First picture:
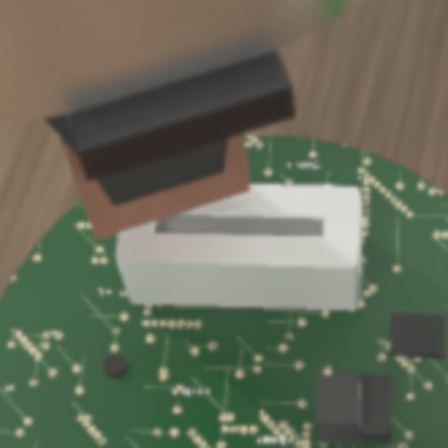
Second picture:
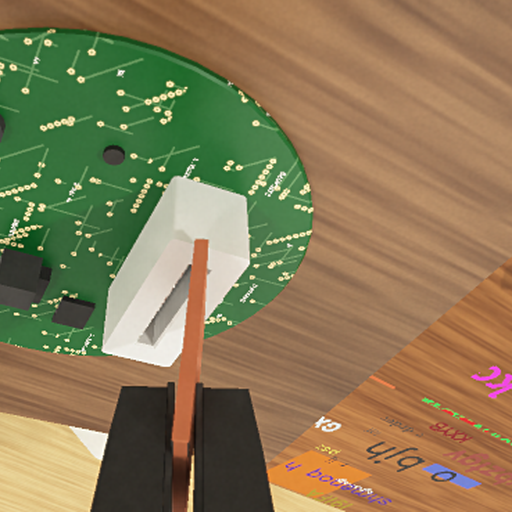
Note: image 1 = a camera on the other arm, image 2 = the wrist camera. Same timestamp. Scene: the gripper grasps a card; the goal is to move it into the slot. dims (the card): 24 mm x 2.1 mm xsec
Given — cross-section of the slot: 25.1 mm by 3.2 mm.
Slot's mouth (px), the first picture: (238, 223)
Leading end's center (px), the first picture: (171, 210)
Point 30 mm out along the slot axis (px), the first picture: (219, 111)
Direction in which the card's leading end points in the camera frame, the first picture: [0.03, 0.45, 0.89]
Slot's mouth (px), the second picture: (170, 309)
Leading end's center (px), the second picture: (200, 286)
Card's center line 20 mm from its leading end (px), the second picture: (188, 399)
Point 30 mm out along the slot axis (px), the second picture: (163, 485)
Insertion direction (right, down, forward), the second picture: [0.02, -0.71, 0.71]
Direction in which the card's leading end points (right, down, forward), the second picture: [0.10, -0.70, 0.71]
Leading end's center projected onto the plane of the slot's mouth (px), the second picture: (200, 279)
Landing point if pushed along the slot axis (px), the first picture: (173, 214)
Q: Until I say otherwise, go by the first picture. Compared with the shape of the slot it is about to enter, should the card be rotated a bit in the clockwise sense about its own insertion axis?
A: Yes
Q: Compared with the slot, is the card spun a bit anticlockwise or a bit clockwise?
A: anticlockwise
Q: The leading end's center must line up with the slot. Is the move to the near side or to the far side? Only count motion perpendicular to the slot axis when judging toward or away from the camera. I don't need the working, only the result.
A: Near side
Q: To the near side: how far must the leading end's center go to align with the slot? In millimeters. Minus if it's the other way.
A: 3.8
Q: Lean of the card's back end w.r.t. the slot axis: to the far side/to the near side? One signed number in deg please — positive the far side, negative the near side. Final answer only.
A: -5
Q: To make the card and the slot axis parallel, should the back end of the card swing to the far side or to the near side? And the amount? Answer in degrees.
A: Far side, 5 degrees
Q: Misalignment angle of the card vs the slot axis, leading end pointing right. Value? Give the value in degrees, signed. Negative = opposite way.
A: 0
